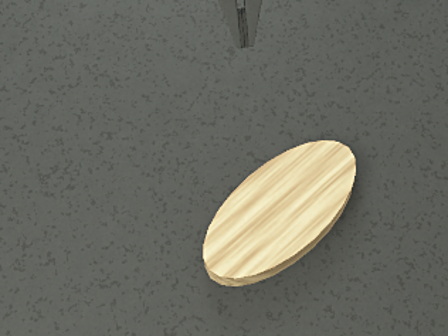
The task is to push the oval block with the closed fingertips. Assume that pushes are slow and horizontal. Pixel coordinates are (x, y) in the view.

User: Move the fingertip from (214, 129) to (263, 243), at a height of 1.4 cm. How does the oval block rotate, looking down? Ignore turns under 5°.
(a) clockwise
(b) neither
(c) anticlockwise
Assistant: c
